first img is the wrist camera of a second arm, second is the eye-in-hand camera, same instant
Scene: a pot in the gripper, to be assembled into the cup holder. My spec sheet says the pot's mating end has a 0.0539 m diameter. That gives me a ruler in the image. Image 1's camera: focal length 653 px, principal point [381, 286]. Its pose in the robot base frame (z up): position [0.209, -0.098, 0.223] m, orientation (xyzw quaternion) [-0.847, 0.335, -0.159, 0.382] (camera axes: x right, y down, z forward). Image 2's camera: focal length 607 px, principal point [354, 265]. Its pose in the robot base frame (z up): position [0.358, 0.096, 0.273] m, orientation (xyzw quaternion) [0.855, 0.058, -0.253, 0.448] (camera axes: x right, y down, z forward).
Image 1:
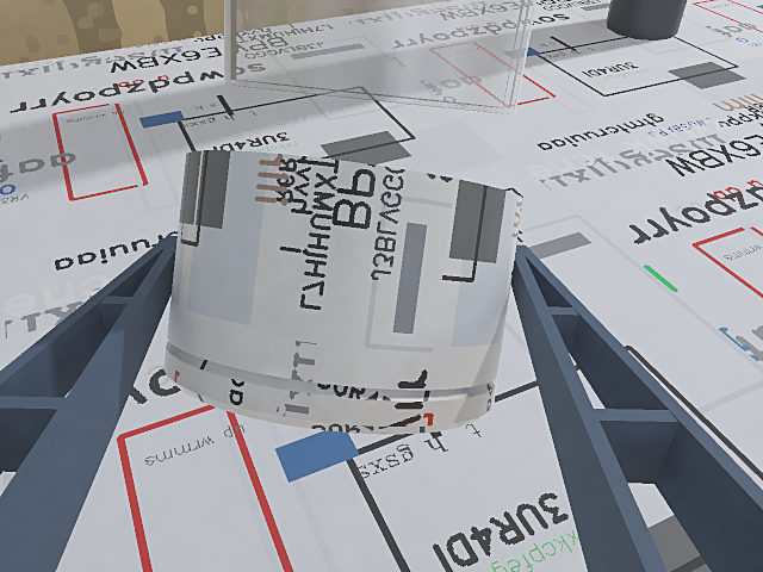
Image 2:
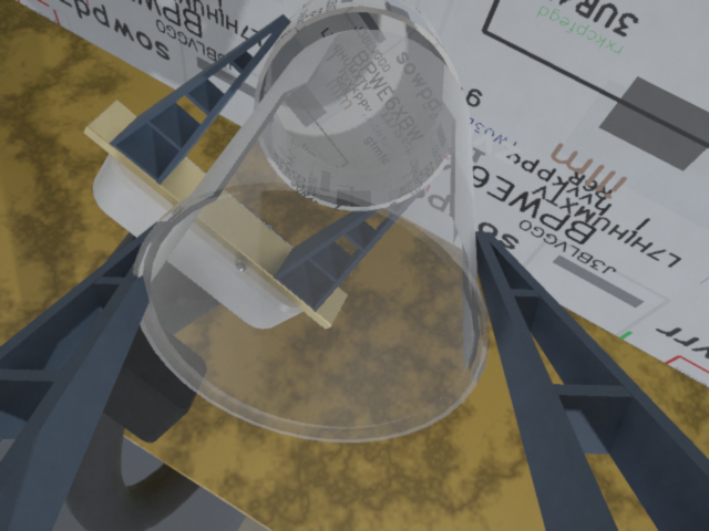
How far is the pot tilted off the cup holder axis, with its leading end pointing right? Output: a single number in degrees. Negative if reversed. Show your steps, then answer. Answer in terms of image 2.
Leading end at [368, 131]
50 mm back along its center line: [333, 244]
If it were straight, that would be at [373, 219]
The difference has a component of 40.8 px left
At about 4.93 px/mm, that's 40.8 / 4.93 = 8.3 mm
Its back end leans asin(8.3 / 50) = 10° that way, so its leading end points right
=> 10
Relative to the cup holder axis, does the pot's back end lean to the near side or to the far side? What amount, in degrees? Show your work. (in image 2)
Leading end at [368, 131]
50 mm back along its center line: [333, 244]
If it were straight, that would be at [373, 219]
The difference has a component of 26.3 px to the far side
At about 4.31 px/mm, that's 26.3 / 4.31 = 6.1 mm
Its back end leans asin(6.1 / 50) = 7° that way, so its leading end points to the near side
=> 7° to the far side
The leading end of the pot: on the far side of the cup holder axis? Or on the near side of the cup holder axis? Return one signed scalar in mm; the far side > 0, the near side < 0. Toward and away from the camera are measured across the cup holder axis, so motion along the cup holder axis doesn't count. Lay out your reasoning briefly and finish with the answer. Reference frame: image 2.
Image 2: leading end at [368, 131], cup holder at [358, 118]
Image 1: leading end at [371, 99], cup holder at [356, 180]
Let g be the gap along the axis, d the offset away from image 2's camera, and s the offset to the right in image 2
s ≈ 2.7 mm
In image 2 it looks 3.4 mm out along the axis: 0.32 g + 0.95 d - 0.02 s = 3.4
In image 1 it looks 15.3 mm out along the axis: 1.0 g + 0.06 d - 0.06 s = 15.3
Solving: g = 15.6 mm, d = -1.6 mm
=> -1.6
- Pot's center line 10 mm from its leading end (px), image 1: [376, 43]
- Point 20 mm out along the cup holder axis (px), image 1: [370, 71]
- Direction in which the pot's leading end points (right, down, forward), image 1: [-0.10, 0.96, 0.27]
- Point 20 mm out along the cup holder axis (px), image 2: [358, 143]
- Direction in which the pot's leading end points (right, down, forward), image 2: [0.16, -0.63, 0.76]
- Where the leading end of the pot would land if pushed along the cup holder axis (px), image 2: [367, 112]
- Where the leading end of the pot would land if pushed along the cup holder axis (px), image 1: [360, 182]
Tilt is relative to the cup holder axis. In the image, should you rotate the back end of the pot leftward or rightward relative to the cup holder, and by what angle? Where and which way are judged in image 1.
Rightward, 2°
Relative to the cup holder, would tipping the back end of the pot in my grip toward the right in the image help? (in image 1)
Yes
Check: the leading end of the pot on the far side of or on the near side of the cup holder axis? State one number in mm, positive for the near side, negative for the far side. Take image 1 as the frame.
-3.1
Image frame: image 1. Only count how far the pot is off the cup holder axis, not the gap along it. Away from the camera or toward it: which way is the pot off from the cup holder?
away
